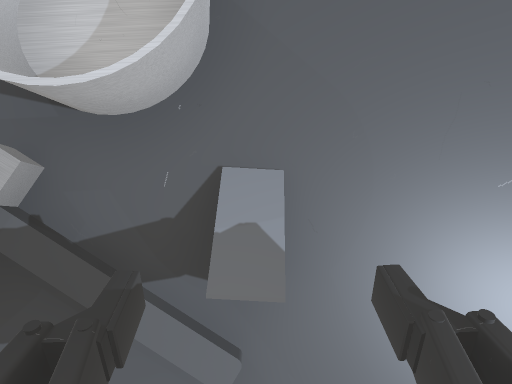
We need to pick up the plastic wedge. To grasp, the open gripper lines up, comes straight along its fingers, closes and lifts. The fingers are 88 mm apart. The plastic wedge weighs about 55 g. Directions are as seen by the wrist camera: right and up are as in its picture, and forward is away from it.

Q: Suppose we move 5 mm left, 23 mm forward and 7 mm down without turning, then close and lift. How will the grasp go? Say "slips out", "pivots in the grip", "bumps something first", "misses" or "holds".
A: misses

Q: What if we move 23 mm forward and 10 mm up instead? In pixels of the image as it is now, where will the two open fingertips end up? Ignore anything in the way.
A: (159, 252) and (356, 248)

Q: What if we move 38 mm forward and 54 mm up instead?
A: (168, 157) and (347, 154)

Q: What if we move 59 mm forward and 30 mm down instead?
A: (177, 314) and (337, 310)

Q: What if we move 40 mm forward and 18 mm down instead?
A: (169, 302) and (347, 298)

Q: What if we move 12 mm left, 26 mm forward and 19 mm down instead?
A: (135, 313) and (327, 308)

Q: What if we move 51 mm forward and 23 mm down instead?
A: (174, 305) and (341, 301)
